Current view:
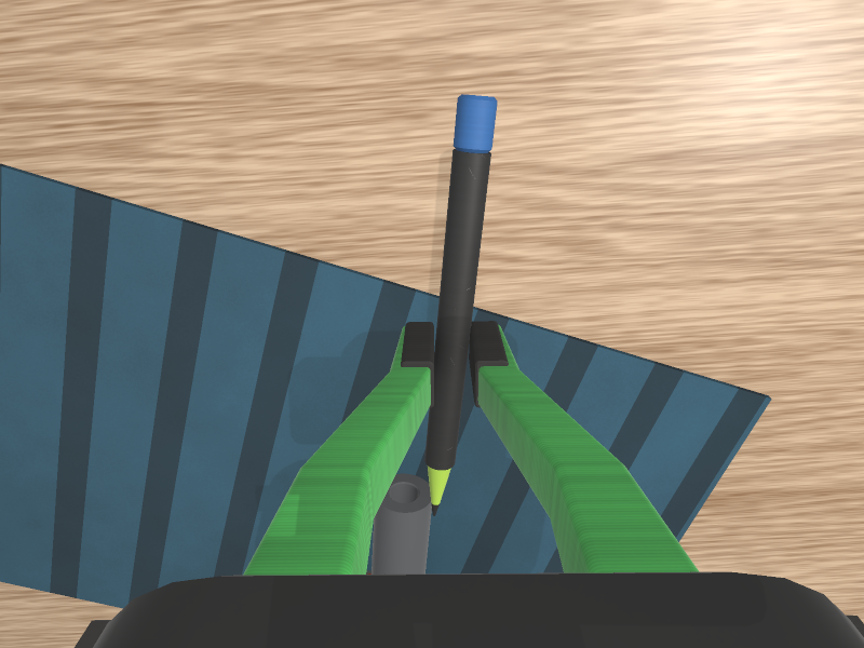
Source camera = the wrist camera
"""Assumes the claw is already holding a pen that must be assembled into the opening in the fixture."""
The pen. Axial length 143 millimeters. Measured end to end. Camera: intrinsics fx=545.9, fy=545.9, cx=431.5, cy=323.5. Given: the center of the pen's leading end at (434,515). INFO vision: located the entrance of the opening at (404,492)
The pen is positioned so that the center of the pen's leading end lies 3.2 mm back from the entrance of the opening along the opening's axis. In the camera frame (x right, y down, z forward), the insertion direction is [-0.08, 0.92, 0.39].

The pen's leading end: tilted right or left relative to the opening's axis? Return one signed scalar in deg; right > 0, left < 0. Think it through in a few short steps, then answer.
Leading end at (434,515)
50 mm back along its center line: (446,397)
If it were straight, that would be at (446,397)
The difference has a component of 0.5 px right
At about 3.01 px/mm, that's 0.5 / 3.01 = 0.2 mm
Its back end leans asin(0.2 / 50) = 0° that way
Answer: 0

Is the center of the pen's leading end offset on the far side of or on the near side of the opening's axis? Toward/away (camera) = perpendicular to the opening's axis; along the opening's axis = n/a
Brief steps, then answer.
Leading end at (434,515), opening at (404,492)
Gap along the axis ≈ 3.2 mm
Pushed straight in, it lands at (433,521)
Its miss has a component of 26.9 px to the near side
Scale that way ≈ 1.82 px/mm
Offset = 26.9 / 1.82 = 14.8 mm
Answer: near side
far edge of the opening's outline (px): (405,482)
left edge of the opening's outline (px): (389,491)
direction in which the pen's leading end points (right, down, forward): [-0.08, 0.92, 0.39]
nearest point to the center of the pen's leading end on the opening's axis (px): (404,485)
